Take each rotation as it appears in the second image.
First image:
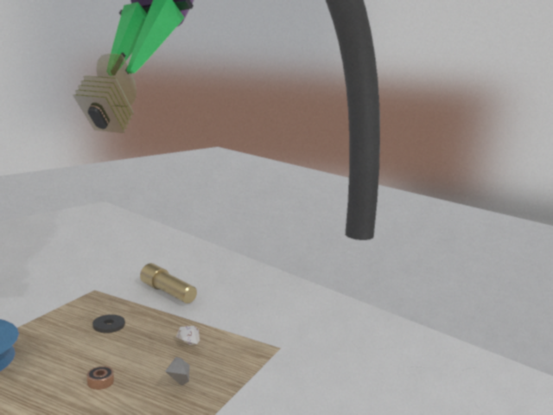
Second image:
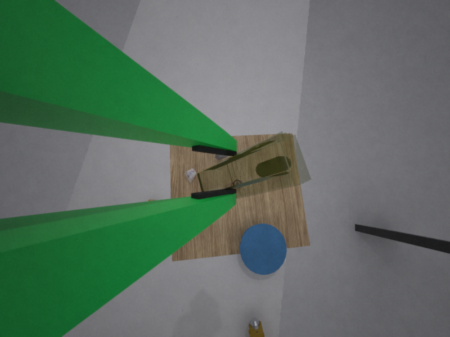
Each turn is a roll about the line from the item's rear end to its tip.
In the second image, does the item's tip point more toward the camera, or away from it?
Away
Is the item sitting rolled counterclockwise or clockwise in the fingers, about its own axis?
Counterclockwise
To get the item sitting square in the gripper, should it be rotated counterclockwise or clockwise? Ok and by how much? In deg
16.7° clockwise
